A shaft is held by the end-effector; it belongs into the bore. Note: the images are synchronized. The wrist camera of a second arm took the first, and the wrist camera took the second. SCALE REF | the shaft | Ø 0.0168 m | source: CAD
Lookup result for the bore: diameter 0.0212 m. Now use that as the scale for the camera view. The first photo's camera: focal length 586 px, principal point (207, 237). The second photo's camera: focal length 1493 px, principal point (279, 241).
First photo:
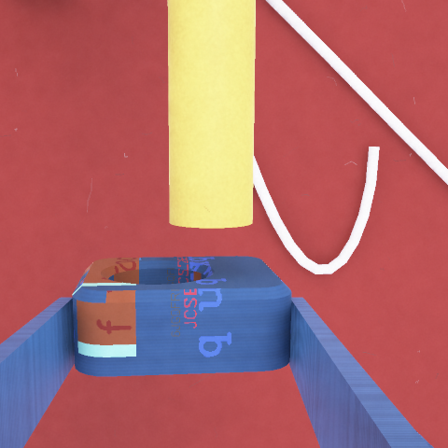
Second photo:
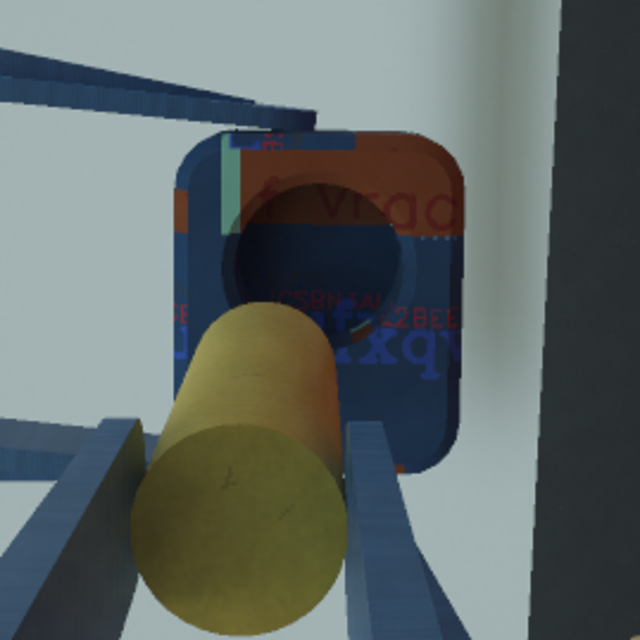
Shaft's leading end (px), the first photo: (211, 222)
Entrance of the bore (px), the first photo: (157, 271)
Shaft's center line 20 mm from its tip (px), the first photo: (211, 121)
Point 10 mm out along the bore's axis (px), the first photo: (157, 225)
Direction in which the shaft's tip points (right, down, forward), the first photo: [0.00, 0.99, 0.16]
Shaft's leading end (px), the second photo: (264, 372)
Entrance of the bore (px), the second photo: (319, 269)
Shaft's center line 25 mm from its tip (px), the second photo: (256, 422)
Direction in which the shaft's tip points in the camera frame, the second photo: [0.02, -0.11, 0.99]
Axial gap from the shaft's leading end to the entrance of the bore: 11.3 mm
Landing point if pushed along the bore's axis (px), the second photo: (267, 354)
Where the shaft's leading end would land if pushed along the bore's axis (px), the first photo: (210, 276)

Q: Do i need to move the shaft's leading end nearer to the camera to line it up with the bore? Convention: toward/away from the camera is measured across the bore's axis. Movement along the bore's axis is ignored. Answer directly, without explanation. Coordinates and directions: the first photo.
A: No

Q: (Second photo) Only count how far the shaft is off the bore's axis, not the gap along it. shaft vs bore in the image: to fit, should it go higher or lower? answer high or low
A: high

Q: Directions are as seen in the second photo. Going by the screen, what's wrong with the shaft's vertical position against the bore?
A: It's low
